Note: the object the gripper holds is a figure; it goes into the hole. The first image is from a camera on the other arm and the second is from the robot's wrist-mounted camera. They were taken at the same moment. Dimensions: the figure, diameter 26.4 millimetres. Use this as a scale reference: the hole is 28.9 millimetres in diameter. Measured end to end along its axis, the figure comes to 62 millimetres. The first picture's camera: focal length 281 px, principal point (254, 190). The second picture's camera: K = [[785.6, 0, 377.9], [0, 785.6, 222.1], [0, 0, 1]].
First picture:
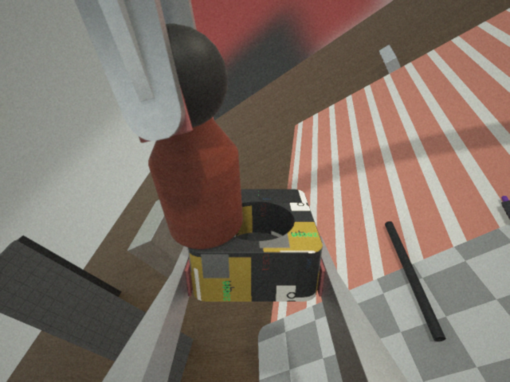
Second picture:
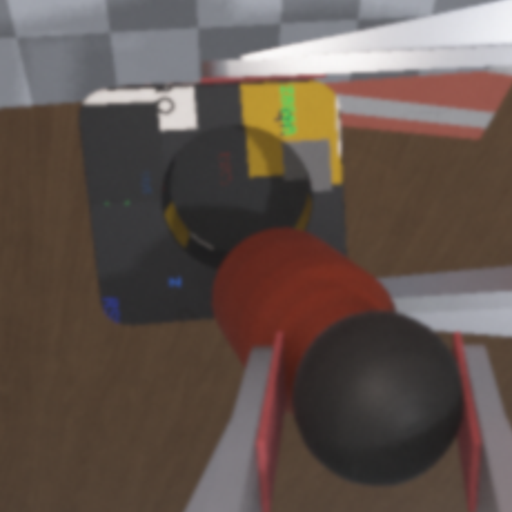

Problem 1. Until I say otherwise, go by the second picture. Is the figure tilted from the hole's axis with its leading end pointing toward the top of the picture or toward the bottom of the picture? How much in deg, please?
up, 0.6 degrees
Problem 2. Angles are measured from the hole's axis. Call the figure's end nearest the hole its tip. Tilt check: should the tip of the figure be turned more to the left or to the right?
right
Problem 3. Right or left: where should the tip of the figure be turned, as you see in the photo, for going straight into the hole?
right
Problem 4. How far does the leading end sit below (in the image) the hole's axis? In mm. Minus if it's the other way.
18
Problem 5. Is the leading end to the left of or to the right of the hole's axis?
right
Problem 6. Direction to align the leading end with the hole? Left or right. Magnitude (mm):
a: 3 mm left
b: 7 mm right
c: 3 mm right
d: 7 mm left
d
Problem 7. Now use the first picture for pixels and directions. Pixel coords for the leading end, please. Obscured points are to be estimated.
(206, 220)
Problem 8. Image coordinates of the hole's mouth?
(257, 219)
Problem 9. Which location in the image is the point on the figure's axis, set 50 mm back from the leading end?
(179, 79)
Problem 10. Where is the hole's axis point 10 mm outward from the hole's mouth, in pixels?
(257, 195)
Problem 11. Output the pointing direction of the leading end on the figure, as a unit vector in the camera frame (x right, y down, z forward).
[0.02, 0.77, 0.64]
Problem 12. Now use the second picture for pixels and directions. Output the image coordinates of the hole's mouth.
(238, 199)
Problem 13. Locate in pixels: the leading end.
(279, 293)
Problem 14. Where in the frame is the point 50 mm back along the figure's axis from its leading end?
(378, 396)
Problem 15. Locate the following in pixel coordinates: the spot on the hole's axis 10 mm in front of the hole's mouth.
(236, 209)
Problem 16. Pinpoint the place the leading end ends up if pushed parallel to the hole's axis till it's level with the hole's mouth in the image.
(278, 288)
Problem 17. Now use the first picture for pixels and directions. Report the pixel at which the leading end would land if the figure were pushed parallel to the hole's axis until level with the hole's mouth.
(207, 228)
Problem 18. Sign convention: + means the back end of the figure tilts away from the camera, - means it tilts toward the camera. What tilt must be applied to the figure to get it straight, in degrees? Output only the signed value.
+14.2
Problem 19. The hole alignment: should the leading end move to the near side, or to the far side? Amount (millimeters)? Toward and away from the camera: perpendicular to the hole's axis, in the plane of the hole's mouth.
far side, 5 mm
